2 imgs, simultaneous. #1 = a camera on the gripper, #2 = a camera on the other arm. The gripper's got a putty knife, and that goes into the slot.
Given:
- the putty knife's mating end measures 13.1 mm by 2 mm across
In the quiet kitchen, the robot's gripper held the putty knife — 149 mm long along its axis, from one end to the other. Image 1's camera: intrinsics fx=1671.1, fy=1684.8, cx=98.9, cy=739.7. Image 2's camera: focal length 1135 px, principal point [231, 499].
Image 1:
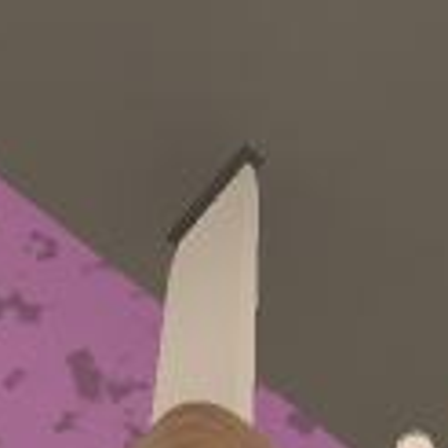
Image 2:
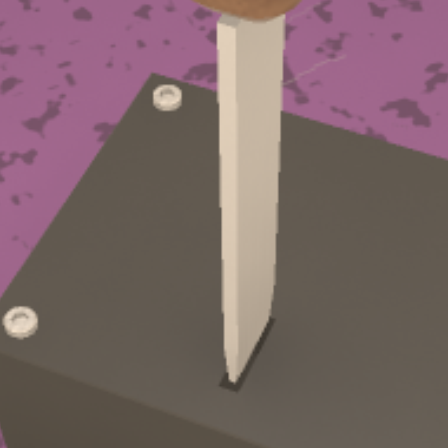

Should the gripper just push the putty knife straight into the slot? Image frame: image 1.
Yes. It's lined up and straight, so slide it straight in.
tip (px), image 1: [215, 206]
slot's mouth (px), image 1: [214, 199]
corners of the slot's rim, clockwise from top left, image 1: [244, 143], [265, 160], [185, 253], [165, 237]
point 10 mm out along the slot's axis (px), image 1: [211, 234]
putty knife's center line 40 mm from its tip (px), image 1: [203, 367]
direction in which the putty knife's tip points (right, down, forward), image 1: [0.08, -0.63, 0.77]
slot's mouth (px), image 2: [247, 352]
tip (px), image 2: [249, 349]
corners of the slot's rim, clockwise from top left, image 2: [256, 312], [276, 319], [238, 392], [218, 385]
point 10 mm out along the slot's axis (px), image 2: [248, 307]
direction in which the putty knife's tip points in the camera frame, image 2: [0.01, 0.49, 0.87]
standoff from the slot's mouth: 1.0 mm
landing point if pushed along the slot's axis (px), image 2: [249, 353]
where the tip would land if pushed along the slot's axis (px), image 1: [215, 203]
